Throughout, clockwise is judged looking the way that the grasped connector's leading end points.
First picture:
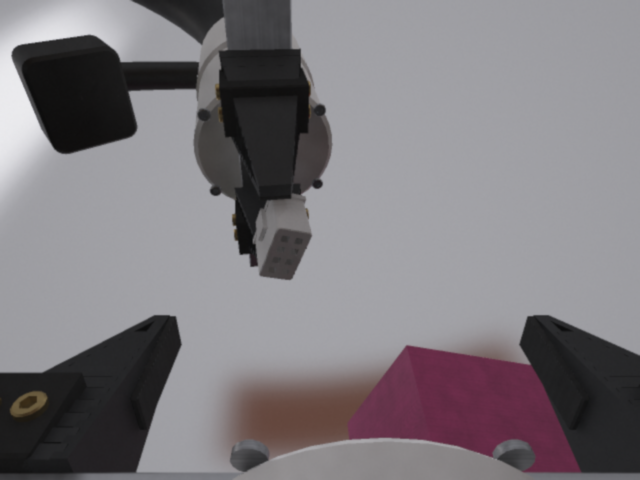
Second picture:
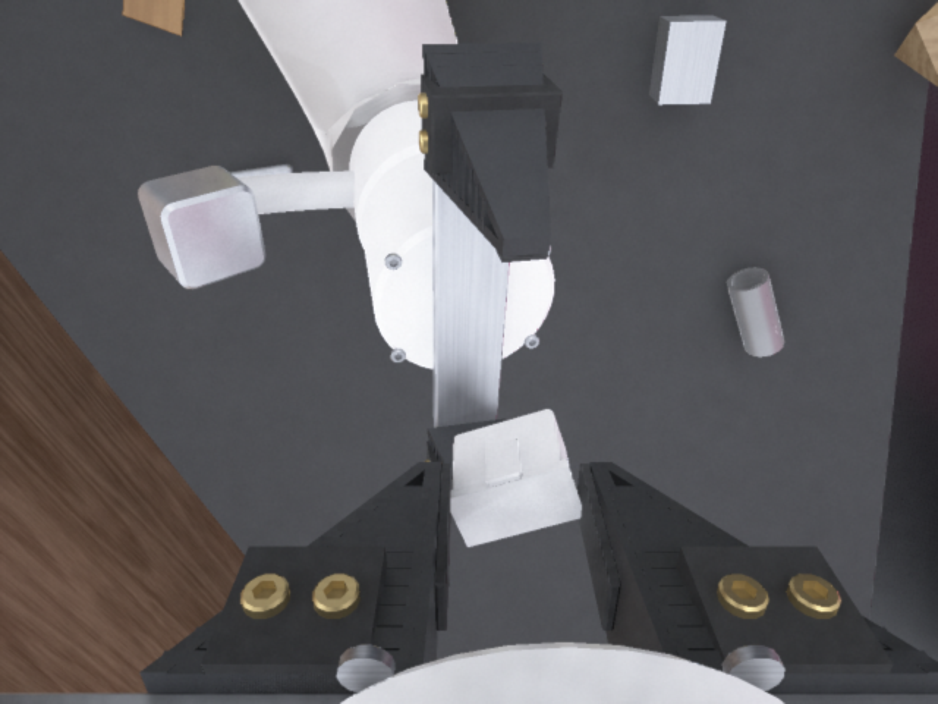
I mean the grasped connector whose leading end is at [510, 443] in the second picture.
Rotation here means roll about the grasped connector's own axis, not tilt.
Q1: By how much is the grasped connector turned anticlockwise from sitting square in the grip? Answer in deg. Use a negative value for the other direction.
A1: 19
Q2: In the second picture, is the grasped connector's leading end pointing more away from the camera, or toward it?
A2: Away
